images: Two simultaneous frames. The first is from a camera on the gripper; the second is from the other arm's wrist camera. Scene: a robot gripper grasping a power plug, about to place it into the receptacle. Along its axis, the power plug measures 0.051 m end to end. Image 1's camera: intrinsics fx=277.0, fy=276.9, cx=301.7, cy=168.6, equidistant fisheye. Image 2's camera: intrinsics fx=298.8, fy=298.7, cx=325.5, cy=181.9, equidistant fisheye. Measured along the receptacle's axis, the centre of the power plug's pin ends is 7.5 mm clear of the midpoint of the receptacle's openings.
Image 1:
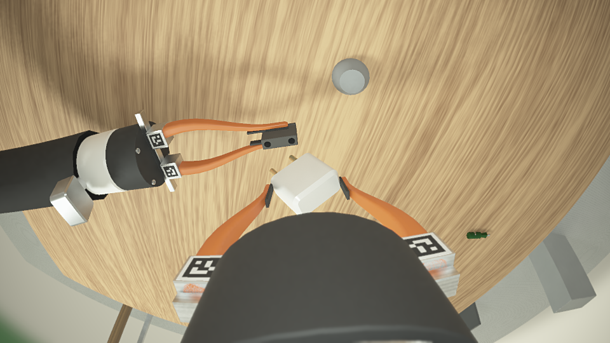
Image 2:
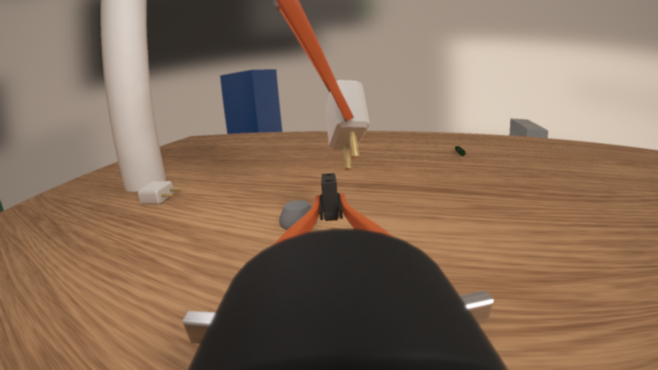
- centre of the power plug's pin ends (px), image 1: (281, 163)
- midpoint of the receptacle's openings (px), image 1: (279, 142)
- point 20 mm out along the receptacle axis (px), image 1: (279, 156)
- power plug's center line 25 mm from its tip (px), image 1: (298, 177)
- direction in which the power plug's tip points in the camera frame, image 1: [-0.55, -0.42, 0.73]
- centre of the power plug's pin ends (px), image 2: (351, 164)
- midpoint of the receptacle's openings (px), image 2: (328, 177)
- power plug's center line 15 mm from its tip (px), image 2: (349, 142)
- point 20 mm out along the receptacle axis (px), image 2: (326, 145)
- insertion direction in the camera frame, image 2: [0.07, 0.97, 0.21]
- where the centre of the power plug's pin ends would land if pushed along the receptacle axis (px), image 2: (352, 176)
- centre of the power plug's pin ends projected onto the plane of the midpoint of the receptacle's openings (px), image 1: (281, 158)
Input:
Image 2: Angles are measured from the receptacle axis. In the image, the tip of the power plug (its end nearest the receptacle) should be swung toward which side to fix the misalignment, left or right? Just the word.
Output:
left
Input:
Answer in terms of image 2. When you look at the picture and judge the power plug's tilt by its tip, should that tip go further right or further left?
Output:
The tip should go further left.
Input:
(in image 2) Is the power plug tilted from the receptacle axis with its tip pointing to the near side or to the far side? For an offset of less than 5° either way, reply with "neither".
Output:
near side
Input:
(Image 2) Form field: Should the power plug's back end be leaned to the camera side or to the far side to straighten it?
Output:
The back end should be leaned 30.7° to the camera side.
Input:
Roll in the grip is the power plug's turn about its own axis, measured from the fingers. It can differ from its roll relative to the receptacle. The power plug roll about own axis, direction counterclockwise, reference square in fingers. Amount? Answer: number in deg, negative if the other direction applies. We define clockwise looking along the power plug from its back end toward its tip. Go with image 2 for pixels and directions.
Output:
14.5
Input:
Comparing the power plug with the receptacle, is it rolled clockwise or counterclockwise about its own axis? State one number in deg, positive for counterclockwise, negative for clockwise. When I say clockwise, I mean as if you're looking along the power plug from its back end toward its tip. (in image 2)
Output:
10.9
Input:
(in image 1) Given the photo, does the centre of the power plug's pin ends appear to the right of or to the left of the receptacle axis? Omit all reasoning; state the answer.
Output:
right
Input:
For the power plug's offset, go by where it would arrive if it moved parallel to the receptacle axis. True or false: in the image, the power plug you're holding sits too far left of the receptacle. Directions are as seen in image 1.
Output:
False
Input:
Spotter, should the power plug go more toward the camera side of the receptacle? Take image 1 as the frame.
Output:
Yes
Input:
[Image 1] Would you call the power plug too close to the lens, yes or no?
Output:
No
